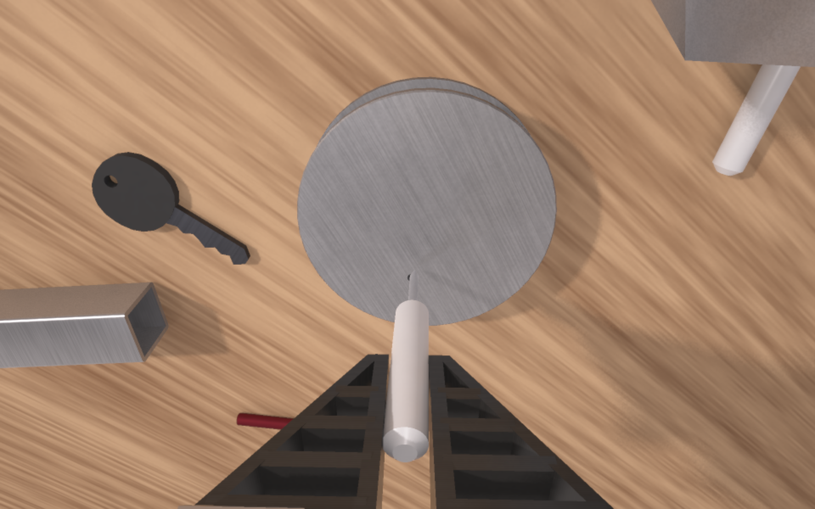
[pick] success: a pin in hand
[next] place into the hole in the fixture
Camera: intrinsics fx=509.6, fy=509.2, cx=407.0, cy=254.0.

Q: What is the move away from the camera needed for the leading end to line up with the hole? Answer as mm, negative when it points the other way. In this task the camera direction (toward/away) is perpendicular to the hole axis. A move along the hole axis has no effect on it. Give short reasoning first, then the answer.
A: Leading end at [414, 270], hole at [411, 277]
Gap along the axis ≈ 2.2 mm
Pushed straight in, it lands at [414, 266]
Its miss has a component of 11.1 px toward the camera
Scale that way ≈ 2.86 px/mm
Offset = 11.1 / 2.86 = 3.9 mm
Answer: 3.9
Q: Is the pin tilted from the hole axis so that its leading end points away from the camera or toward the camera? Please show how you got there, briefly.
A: Leading end at [414, 270]
50 mm back along its center line: [408, 386]
If it were straight, that would be at [414, 395]
The difference has a component of 8.6 px toward the camera
At about 3.59 px/mm, that's 8.6 / 3.59 = 2.4 mm
Its tail end leans asin(2.4 / 50) = 3° that way, so its leading end points away from the camera
Answer: Away
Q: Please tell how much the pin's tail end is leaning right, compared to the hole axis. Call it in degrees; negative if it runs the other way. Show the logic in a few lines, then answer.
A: Leading end at [414, 270]
50 mm back along its center line: [408, 386]
If it were straight, that would be at [414, 395]
The difference has a component of 5.9 px left
At about 4.85 px/mm, that's 5.9 / 4.85 = 1.2 mm
Its tail end leans asin(1.2 / 50) = 1° that way, so its leading end points right
Answer: -1
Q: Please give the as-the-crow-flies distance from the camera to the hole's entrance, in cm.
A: 15.3 cm
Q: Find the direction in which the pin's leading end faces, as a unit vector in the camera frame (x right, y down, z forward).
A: [0.04, -0.45, 0.89]
